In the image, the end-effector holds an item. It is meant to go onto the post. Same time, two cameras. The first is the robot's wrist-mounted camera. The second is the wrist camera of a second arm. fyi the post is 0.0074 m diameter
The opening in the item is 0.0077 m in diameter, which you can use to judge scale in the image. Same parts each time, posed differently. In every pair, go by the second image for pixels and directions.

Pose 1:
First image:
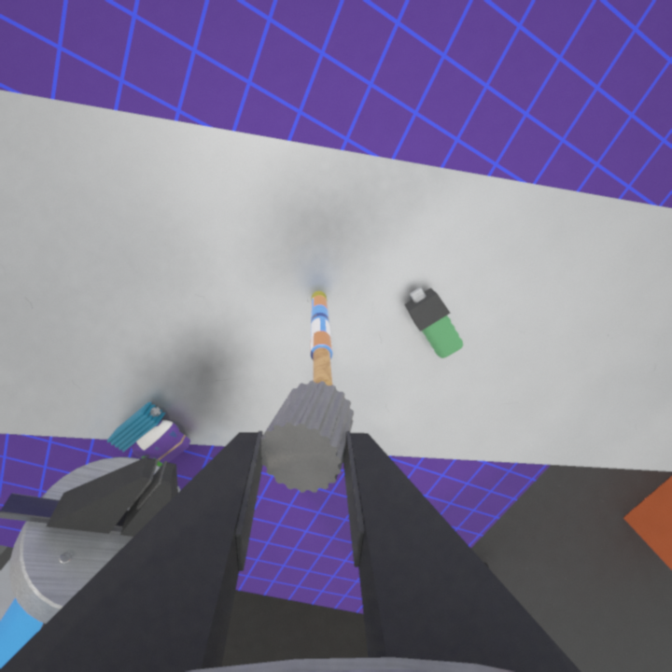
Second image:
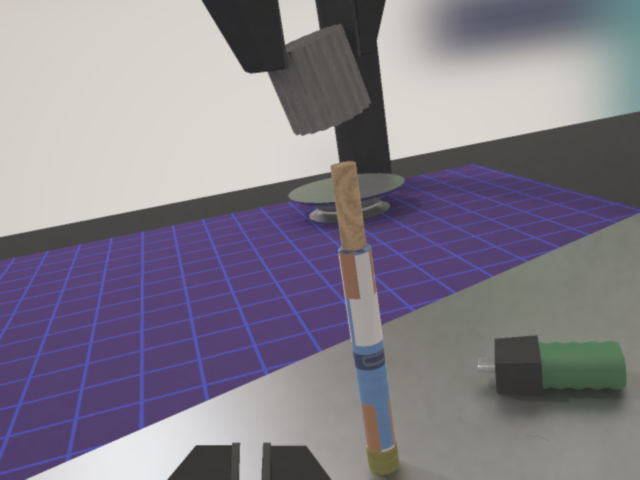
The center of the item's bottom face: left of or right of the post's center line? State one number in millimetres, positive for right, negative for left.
-1.3

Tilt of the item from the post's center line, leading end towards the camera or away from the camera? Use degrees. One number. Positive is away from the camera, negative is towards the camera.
8

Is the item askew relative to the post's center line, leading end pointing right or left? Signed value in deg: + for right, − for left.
14

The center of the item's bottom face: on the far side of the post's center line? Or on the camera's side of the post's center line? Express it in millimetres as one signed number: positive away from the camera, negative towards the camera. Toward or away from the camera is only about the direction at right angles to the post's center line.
-0.9

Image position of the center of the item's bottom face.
(331, 117)

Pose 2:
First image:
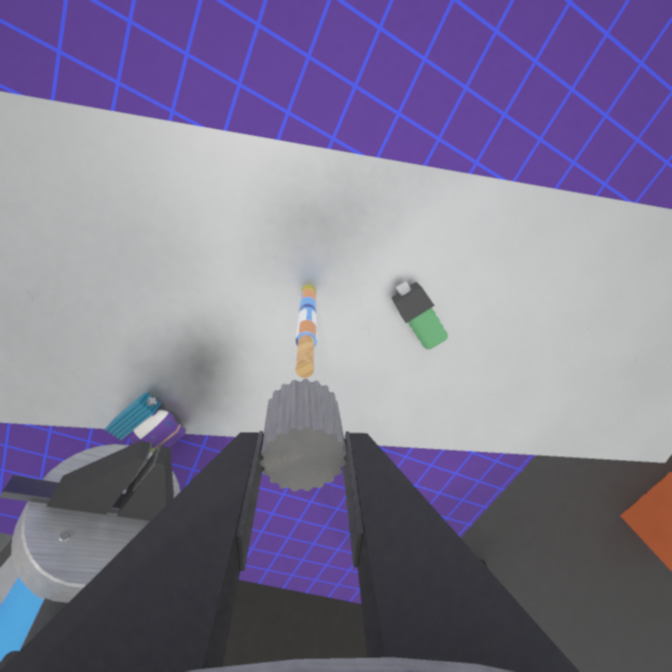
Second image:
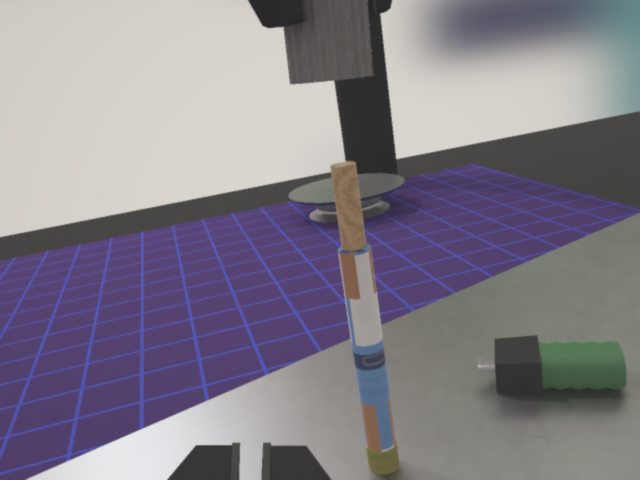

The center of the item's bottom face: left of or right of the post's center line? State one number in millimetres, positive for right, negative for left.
0.1

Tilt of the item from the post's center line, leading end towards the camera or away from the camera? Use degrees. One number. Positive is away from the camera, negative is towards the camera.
-1

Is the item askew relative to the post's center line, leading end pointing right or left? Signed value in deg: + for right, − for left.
-2

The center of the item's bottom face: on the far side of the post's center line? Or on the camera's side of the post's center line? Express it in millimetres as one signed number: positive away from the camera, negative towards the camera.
0.0

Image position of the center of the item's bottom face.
(331, 79)

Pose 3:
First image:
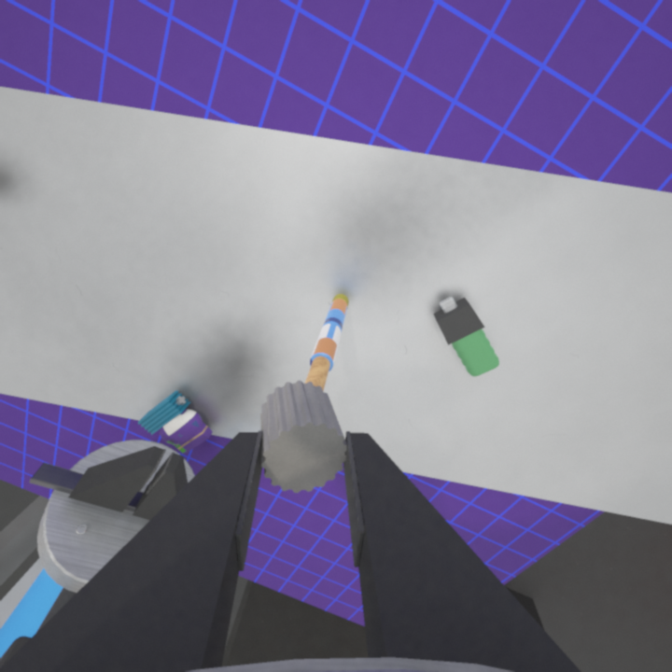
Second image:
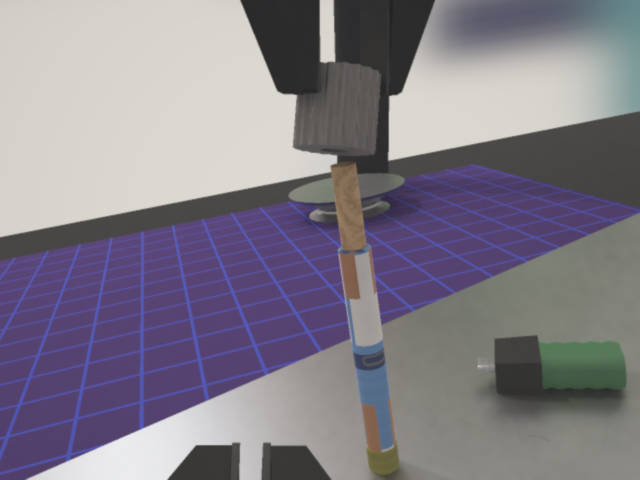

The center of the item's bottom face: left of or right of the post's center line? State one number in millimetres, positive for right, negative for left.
-2.0

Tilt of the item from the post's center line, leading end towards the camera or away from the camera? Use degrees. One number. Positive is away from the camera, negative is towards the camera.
-16

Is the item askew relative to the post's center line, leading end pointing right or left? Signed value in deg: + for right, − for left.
-12

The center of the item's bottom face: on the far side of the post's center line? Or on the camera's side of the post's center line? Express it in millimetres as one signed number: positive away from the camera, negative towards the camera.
-2.8

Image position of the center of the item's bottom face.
(333, 150)

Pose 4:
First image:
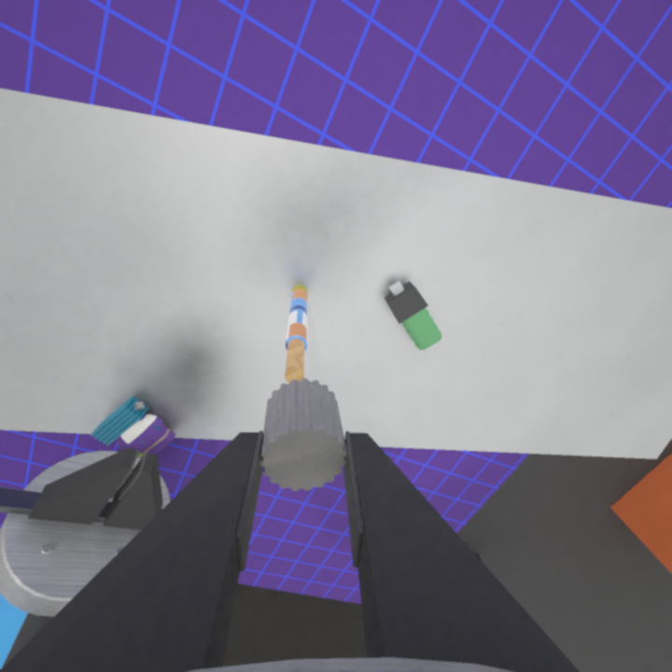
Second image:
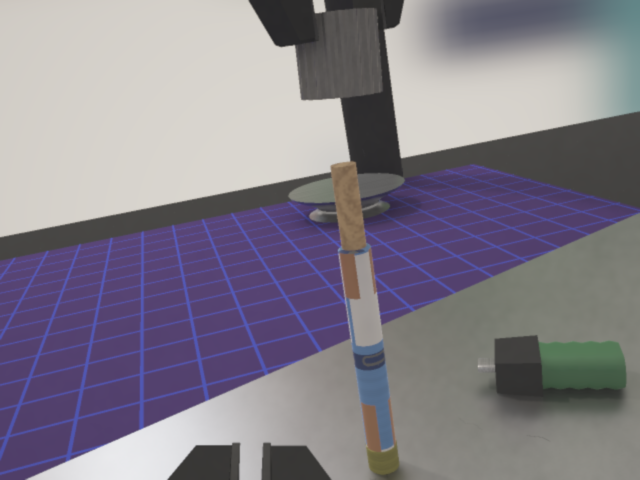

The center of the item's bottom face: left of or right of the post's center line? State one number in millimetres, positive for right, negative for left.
2.3

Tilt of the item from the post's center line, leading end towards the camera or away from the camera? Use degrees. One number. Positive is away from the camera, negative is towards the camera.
-1

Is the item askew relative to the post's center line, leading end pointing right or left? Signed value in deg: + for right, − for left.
-2

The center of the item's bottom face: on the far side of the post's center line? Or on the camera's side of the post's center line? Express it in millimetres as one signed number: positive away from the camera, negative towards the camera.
2.3

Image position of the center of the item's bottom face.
(341, 95)

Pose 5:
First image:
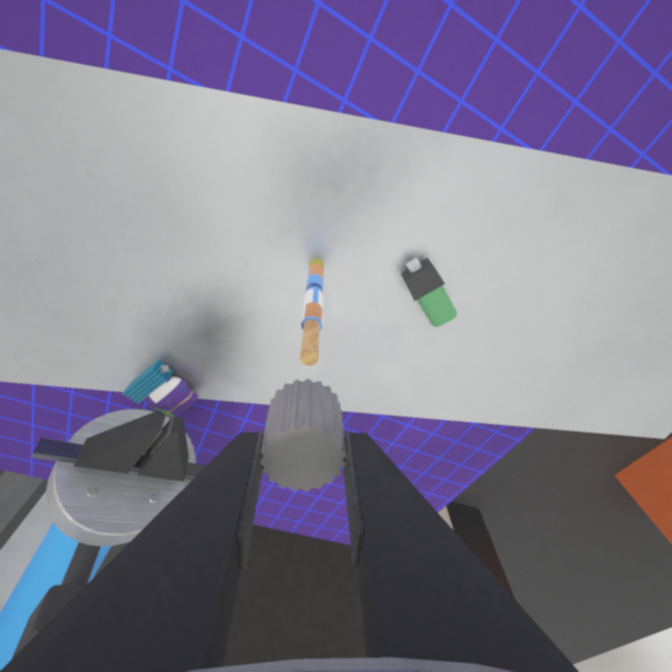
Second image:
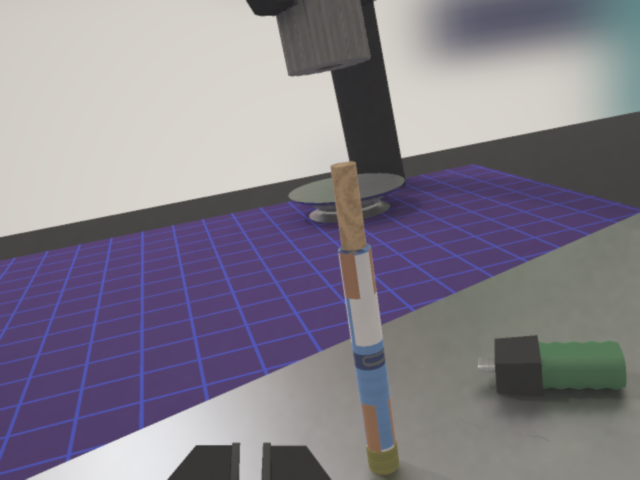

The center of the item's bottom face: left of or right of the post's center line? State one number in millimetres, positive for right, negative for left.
0.0

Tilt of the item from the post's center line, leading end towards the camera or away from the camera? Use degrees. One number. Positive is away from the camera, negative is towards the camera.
-7

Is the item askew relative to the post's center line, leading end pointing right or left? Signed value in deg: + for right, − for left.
3

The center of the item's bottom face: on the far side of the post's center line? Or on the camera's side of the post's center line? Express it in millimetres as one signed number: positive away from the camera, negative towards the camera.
0.0

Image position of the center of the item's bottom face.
(329, 67)

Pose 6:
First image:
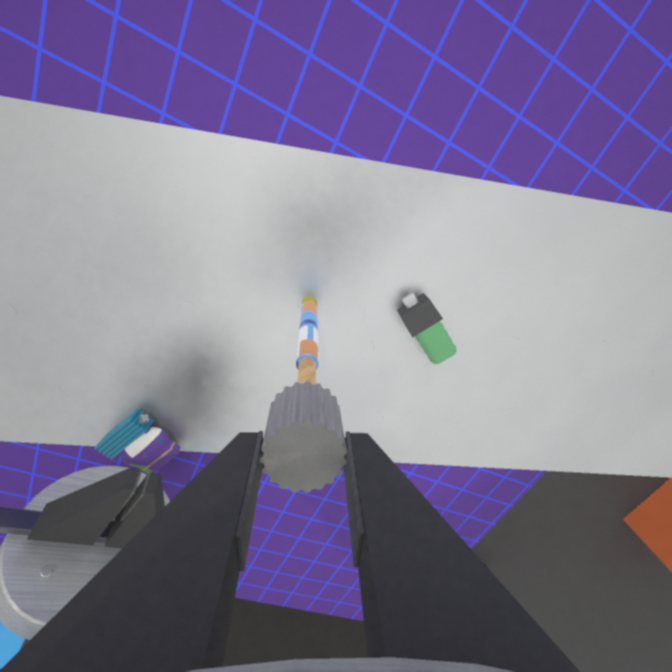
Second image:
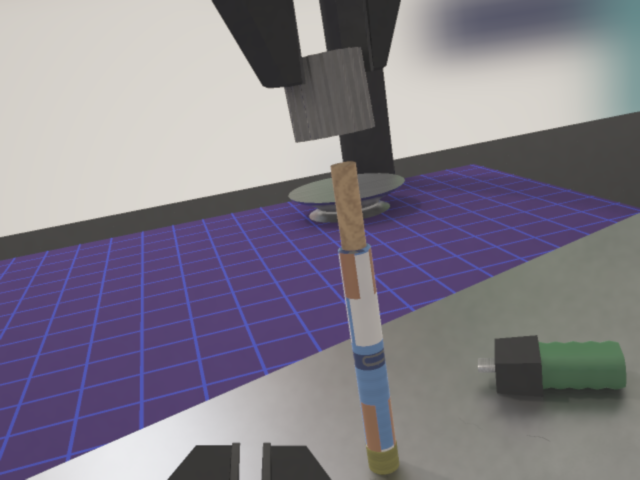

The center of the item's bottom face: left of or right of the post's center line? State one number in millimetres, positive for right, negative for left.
-1.1

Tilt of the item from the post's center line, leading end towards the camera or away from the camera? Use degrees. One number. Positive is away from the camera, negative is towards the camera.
-5

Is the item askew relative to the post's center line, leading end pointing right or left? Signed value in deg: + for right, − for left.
3

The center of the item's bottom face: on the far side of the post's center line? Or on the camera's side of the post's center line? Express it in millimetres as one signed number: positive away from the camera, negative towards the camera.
1.1

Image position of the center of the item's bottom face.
(335, 134)
